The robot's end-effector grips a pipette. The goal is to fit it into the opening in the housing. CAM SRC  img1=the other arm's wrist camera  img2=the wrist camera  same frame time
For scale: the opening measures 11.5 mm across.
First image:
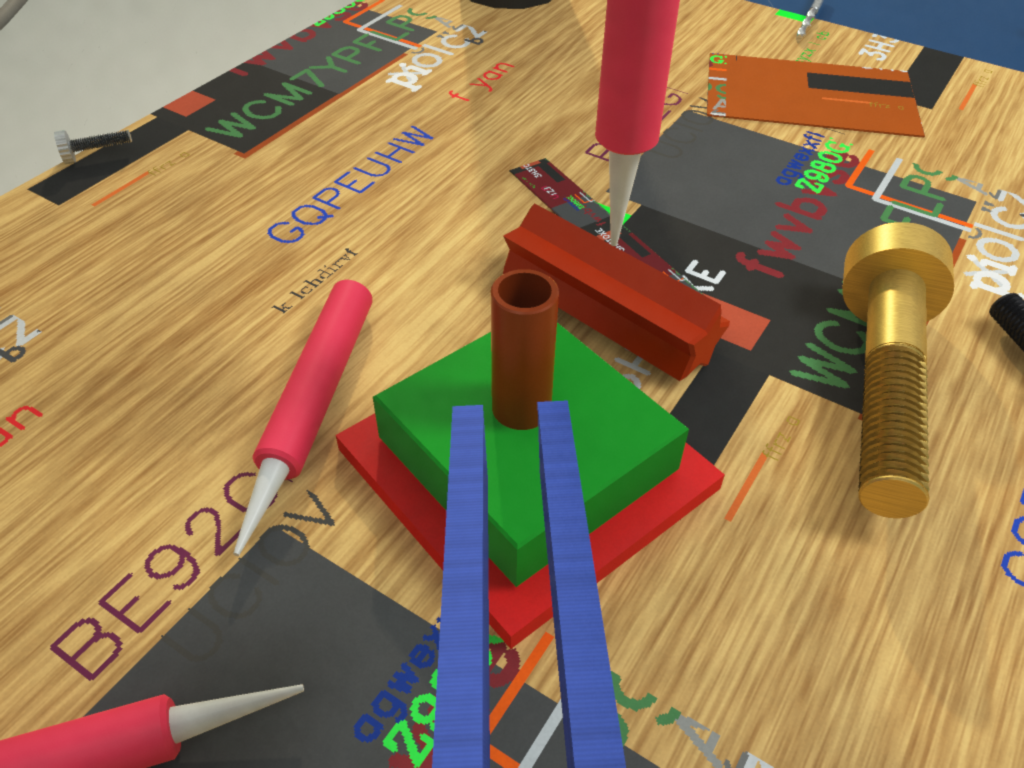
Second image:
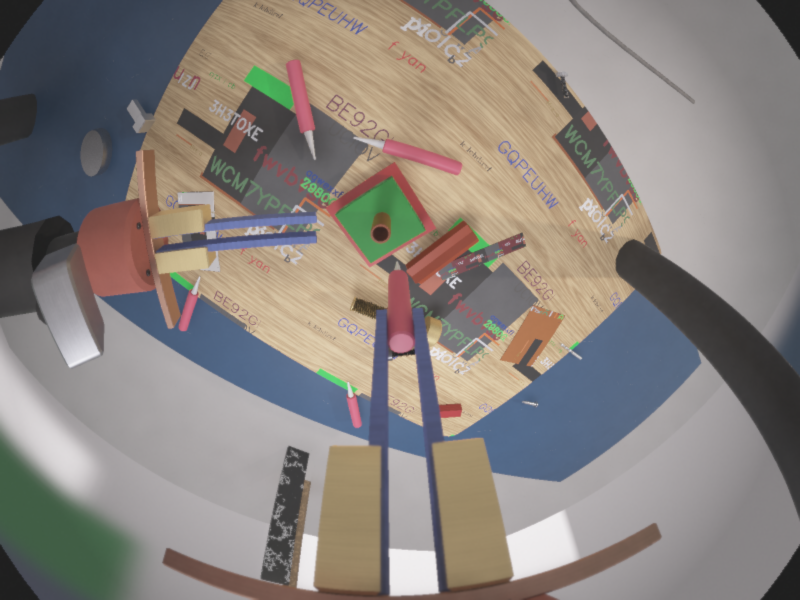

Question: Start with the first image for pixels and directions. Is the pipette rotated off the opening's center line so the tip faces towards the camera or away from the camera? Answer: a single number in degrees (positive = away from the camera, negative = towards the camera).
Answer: 0
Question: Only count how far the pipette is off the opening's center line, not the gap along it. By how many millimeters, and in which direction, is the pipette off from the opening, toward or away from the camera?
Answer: 16.3 mm away from the camera
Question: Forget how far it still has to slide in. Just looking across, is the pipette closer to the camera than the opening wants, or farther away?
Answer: farther away
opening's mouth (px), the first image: (524, 290)
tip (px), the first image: (613, 244)
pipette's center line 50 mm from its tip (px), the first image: (640, 24)
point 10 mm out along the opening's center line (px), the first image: (525, 253)
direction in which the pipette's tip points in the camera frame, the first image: [-0.01, 0.68, 0.73]
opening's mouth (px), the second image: (380, 234)
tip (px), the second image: (397, 262)
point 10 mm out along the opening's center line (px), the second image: (380, 238)
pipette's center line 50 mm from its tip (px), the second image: (398, 295)
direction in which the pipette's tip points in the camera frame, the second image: [-0.03, -0.51, 0.86]
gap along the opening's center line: 1.3 mm
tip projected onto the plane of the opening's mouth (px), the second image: (397, 261)
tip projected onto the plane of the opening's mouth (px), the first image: (613, 248)
